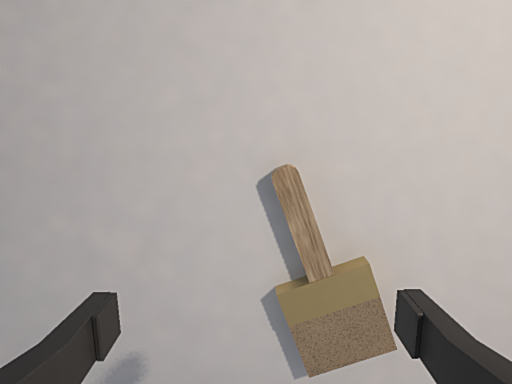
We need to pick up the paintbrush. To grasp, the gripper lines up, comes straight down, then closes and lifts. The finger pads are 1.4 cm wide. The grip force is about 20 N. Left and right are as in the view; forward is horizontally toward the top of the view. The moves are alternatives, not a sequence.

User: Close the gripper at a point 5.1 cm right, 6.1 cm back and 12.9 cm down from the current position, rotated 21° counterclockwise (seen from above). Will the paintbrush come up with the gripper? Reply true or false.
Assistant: true

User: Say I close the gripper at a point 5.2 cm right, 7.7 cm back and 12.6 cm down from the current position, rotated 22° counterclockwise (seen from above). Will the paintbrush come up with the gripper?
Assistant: Yes

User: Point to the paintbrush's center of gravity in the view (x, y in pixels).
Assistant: (326, 289)

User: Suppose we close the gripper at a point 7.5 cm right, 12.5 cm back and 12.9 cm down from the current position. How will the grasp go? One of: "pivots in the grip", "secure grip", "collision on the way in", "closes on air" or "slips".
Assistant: slips

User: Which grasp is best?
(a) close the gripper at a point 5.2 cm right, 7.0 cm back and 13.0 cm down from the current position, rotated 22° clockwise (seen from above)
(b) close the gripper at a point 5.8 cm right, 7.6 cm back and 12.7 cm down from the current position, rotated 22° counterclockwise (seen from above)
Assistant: (b)

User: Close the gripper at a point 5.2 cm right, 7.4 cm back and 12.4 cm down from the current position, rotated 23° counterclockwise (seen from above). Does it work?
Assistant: Yes.
